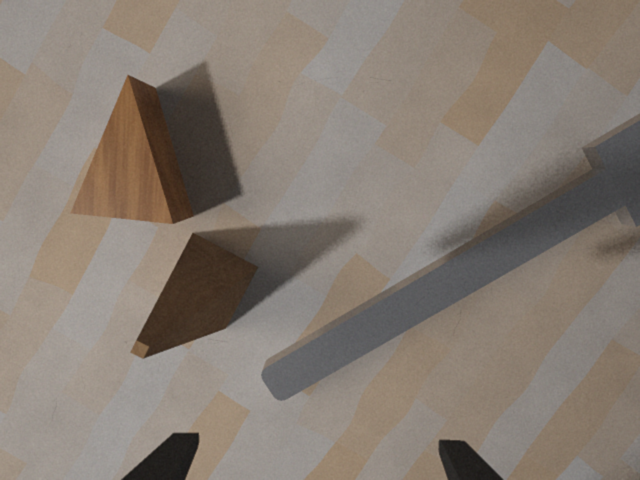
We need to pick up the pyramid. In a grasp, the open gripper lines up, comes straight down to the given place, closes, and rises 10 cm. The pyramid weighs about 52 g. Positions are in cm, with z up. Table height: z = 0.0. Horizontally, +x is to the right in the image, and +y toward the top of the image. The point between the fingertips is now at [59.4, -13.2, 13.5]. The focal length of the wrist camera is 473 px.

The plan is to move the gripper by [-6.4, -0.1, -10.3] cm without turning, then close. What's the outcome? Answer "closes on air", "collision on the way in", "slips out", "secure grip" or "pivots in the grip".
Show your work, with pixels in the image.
Open fingertips: [133, 334] and [279, 338]
Their height above the table: 3.2 cm
Way in: clear.
The fingers overlap it by 0.3 cm from their tips.
They meet a corner or a slope.
That's too steep for friction to hold.
Answer: slips out
